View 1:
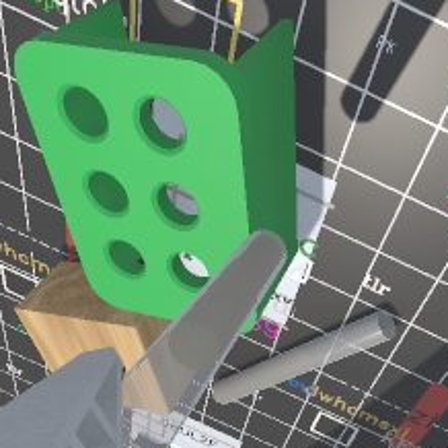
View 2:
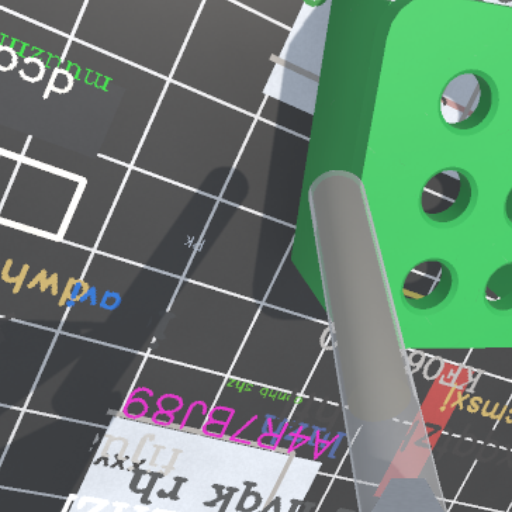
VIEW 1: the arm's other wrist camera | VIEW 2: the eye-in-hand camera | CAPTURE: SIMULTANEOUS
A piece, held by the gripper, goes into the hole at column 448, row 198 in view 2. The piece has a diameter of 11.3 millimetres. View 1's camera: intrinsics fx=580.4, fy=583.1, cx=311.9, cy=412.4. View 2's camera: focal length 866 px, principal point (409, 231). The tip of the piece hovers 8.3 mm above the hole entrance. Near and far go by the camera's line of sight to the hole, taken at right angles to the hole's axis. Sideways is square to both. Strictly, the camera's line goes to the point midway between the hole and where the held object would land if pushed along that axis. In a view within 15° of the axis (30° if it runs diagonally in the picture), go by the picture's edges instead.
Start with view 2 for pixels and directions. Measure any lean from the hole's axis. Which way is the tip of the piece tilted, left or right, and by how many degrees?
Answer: Right, 11 degrees
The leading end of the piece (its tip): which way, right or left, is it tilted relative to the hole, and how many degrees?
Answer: Right, 11°
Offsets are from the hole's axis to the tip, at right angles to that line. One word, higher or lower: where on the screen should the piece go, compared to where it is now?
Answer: lower
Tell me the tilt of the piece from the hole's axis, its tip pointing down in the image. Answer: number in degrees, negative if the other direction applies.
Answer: -15
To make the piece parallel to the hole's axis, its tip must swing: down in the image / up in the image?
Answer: Down
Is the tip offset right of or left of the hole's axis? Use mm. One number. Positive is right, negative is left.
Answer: -28.5
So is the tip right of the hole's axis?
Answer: No
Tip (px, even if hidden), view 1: (266, 250)
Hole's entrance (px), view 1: (175, 207)
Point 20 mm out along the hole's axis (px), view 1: (139, 247)
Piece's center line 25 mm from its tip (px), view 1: (240, 285)
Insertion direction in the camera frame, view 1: [0.31, -0.73, 0.61]
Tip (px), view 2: (336, 191)
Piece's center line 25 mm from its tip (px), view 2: (352, 270)
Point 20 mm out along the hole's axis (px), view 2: (489, 229)
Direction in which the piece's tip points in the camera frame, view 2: [-0.18, -0.59, 0.78]
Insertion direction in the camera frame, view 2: [-0.37, -0.35, 0.86]
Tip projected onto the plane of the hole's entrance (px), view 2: (324, 179)
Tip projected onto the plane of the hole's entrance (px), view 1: (277, 233)
